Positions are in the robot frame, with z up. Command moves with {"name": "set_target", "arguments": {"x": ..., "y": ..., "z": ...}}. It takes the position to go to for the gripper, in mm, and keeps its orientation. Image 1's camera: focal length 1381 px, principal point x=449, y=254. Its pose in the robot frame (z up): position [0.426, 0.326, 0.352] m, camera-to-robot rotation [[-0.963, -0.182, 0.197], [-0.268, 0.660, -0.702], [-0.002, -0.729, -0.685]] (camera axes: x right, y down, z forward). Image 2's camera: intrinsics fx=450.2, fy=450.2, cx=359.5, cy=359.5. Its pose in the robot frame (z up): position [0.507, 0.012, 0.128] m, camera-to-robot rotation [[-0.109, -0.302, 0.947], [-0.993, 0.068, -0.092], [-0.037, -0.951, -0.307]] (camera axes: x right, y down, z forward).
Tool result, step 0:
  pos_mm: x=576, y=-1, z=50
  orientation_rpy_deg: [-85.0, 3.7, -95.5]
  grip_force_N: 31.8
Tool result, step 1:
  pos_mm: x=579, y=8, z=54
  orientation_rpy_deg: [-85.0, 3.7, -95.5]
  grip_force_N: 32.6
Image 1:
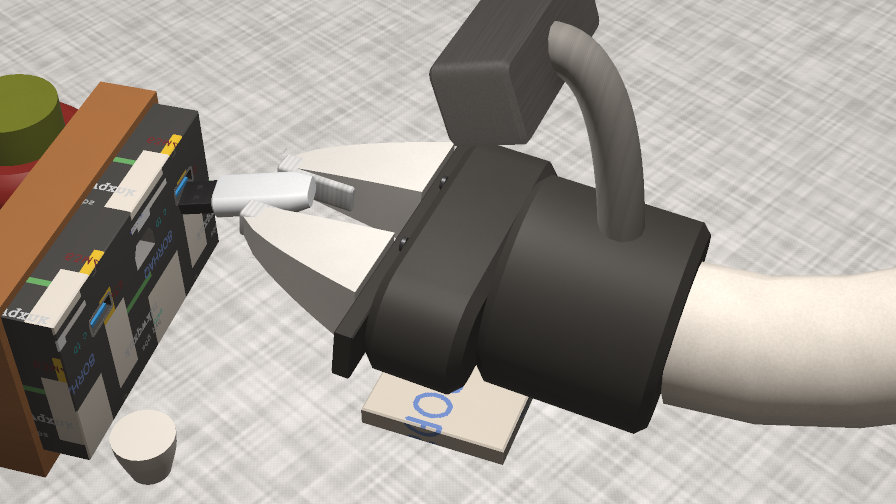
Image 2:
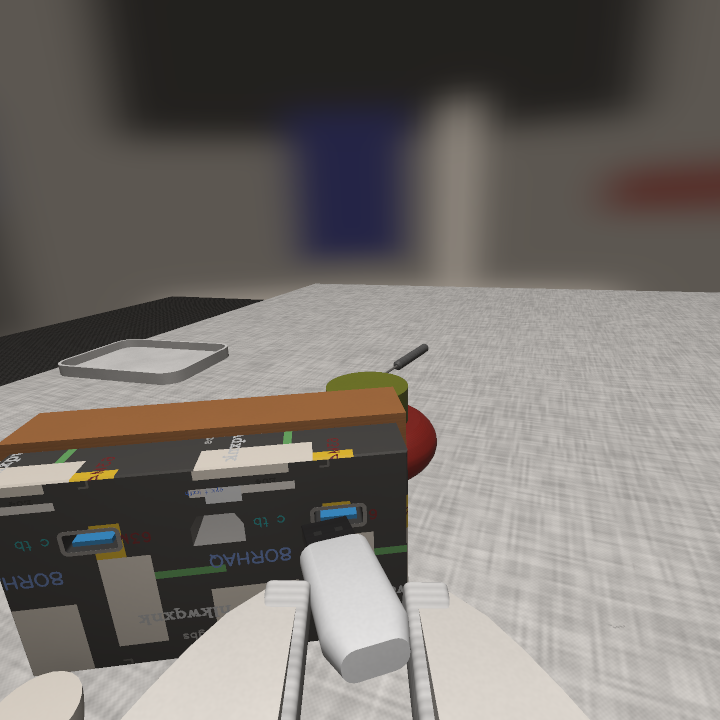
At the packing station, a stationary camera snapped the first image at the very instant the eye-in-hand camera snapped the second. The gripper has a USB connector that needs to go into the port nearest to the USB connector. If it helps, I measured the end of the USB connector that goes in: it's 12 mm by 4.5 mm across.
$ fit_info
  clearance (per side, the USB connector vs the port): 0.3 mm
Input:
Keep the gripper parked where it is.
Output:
{"name": "set_target", "arguments": {"x": 579, "y": 8, "z": 54}}
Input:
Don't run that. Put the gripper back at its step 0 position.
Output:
{"name": "set_target", "arguments": {"x": 576, "y": -1, "z": 50}}
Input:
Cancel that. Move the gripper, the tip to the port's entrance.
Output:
{"name": "set_target", "arguments": {"x": 580, "y": 4, "z": 56}}
